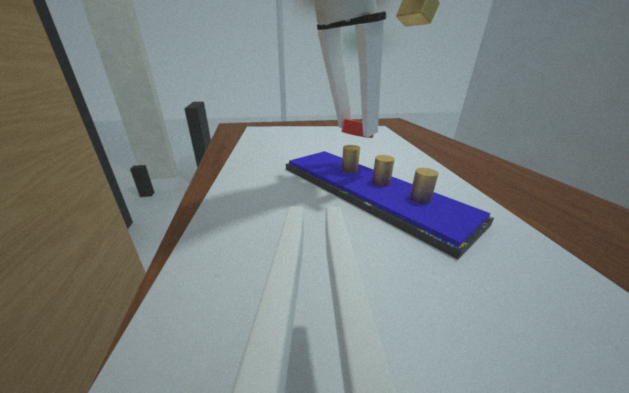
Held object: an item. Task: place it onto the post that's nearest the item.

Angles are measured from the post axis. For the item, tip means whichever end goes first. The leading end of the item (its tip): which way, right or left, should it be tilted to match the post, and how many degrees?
Right, 8°
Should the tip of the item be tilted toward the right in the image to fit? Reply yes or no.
yes
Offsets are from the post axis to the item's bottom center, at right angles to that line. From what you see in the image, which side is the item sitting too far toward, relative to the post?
The right
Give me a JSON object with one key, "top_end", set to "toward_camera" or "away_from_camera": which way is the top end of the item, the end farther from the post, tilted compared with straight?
{"top_end": "away_from_camera"}
